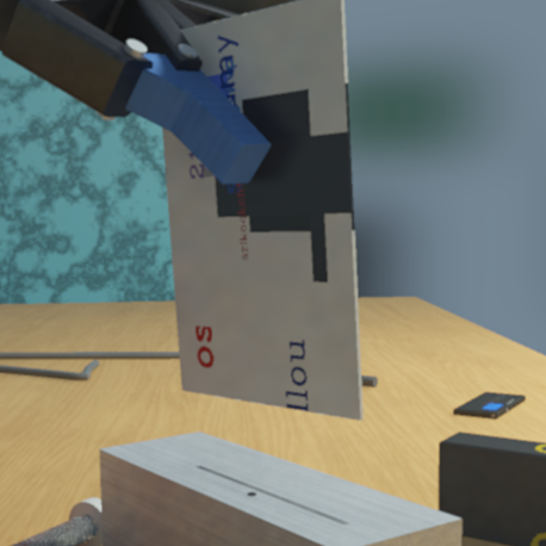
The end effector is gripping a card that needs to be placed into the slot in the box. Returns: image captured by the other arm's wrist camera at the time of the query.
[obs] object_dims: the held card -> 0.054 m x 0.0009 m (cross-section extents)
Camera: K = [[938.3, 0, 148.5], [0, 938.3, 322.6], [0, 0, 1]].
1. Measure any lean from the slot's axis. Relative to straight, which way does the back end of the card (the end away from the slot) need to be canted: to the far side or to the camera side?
Far side

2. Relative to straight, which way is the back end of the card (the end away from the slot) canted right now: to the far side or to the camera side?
Camera side

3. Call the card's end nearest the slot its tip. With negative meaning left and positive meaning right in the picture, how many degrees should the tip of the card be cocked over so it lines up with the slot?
-3°
